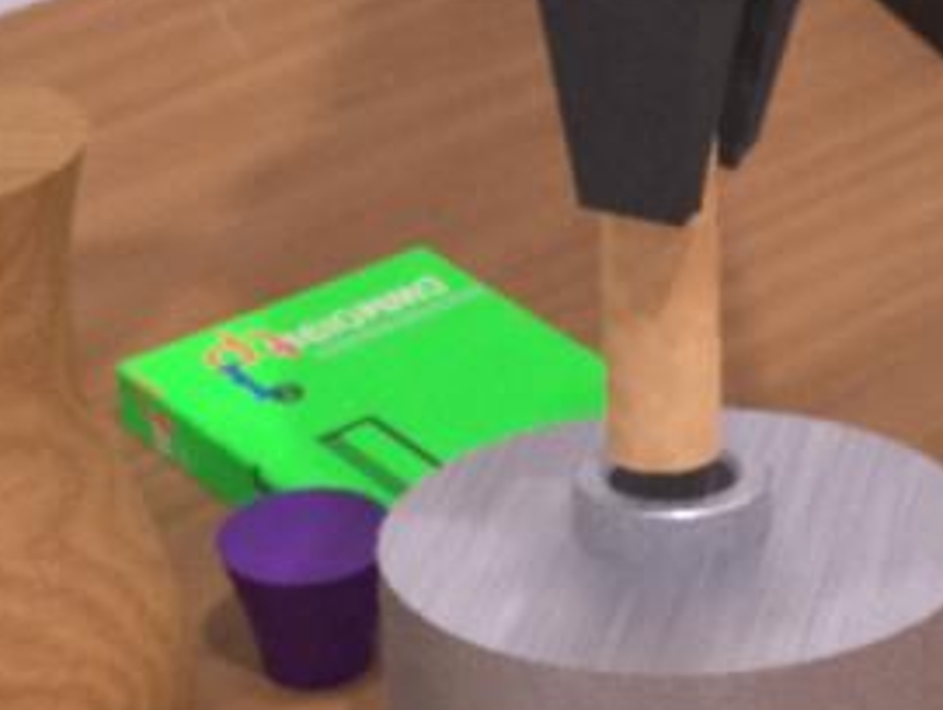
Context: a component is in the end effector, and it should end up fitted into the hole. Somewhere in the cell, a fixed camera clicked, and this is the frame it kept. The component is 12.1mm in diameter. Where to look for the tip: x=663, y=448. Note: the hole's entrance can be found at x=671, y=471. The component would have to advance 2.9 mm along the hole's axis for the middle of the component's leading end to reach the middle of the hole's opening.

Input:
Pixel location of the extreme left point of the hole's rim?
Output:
x=607, y=472

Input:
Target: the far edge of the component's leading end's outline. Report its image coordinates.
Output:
x=663, y=425

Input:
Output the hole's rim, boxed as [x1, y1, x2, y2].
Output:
[608, 444, 735, 498]

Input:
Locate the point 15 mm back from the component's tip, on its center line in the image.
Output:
x=661, y=317

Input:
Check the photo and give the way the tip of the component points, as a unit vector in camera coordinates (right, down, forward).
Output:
[0.00, 0.95, 0.32]

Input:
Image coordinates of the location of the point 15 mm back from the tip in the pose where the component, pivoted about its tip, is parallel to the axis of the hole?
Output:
x=661, y=317

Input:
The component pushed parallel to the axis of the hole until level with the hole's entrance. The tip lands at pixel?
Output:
x=664, y=472

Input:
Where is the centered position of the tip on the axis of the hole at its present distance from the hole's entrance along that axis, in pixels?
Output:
x=671, y=446

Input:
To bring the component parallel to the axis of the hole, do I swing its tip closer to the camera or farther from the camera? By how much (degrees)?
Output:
0.0 degrees

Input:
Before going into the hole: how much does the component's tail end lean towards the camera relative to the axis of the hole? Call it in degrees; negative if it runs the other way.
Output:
0.0
